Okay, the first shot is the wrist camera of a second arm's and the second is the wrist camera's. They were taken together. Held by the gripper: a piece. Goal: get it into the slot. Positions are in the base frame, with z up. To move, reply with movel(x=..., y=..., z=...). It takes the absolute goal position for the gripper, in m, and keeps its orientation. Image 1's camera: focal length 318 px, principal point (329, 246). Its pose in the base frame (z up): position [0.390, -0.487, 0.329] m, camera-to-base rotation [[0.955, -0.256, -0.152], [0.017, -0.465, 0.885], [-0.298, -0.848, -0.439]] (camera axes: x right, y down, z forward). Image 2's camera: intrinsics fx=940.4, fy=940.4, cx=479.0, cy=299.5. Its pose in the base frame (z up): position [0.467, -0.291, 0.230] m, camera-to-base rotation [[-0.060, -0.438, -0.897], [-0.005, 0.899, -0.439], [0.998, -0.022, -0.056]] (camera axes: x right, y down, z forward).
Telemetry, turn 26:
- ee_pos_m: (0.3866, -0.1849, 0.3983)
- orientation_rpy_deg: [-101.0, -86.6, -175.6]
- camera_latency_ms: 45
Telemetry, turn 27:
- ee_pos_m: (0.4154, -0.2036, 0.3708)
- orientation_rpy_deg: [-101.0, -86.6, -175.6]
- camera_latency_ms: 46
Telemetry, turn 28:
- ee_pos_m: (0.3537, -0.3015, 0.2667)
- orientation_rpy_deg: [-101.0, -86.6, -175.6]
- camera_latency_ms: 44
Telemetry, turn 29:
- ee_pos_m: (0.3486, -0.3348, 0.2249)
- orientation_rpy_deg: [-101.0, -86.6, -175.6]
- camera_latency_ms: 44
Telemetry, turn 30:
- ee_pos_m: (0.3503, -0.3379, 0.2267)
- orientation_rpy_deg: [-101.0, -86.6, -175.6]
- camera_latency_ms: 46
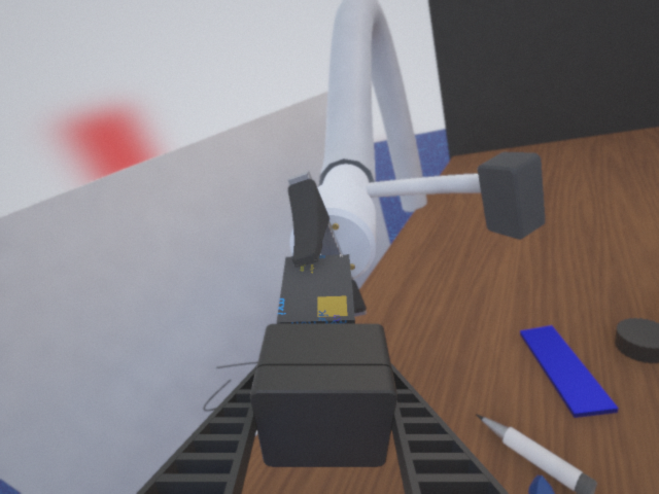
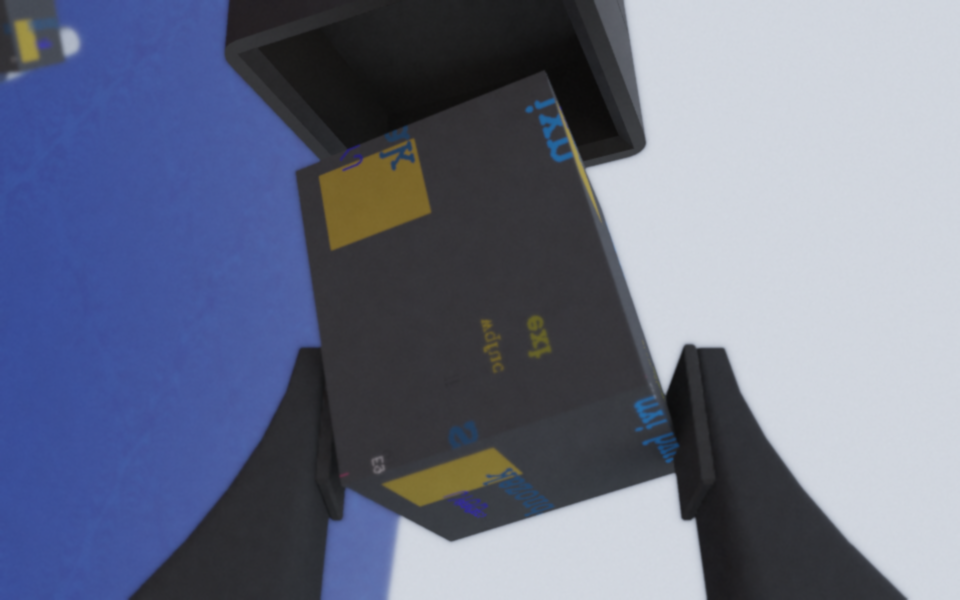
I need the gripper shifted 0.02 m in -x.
movel(x=0.3303, y=-0.3379, z=0.2267)

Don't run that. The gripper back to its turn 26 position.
movel(x=0.3866, y=-0.1849, z=0.3983)

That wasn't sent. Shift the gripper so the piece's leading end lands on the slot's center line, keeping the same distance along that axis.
movel(x=0.3540, y=-0.3379, z=0.2263)
